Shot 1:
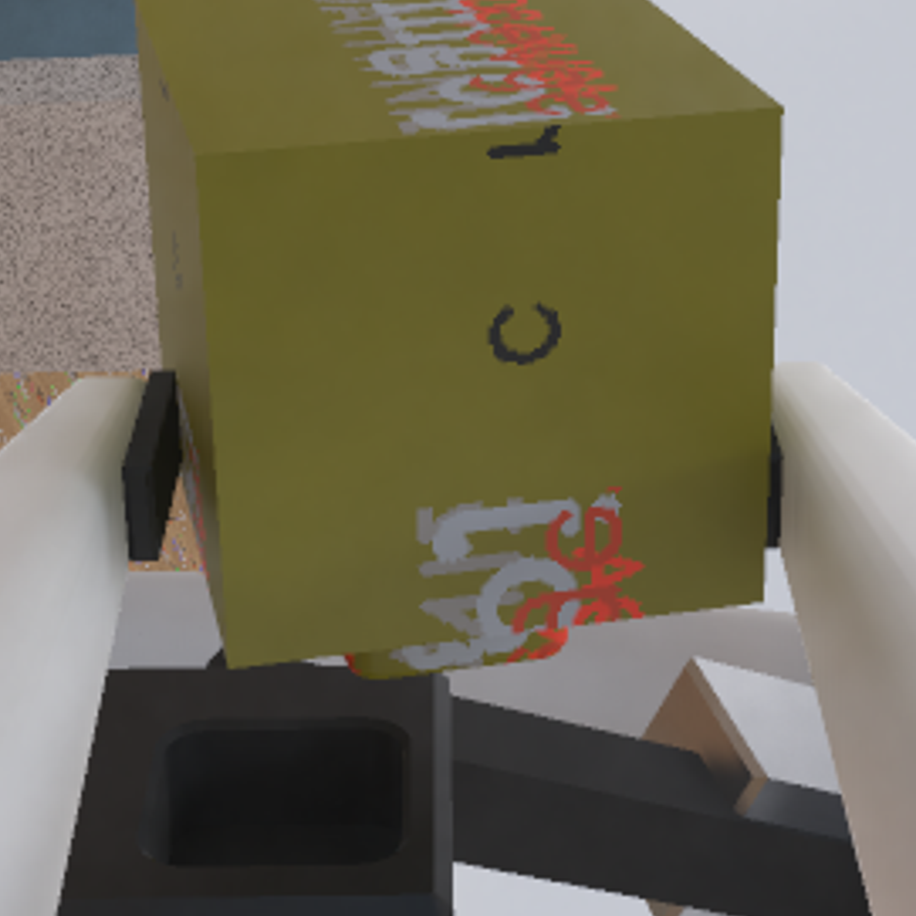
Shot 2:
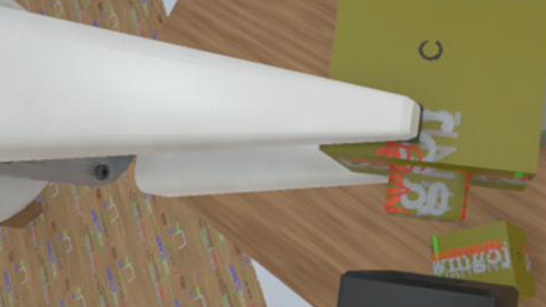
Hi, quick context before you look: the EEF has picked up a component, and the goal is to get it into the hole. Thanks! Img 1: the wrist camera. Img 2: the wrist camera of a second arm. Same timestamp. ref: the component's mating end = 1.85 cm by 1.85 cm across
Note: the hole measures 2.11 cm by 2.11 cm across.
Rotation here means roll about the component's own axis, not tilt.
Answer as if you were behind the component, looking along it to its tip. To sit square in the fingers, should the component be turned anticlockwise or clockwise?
clockwise
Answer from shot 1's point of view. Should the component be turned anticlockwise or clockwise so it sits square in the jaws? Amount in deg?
12 degrees clockwise
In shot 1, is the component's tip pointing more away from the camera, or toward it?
away
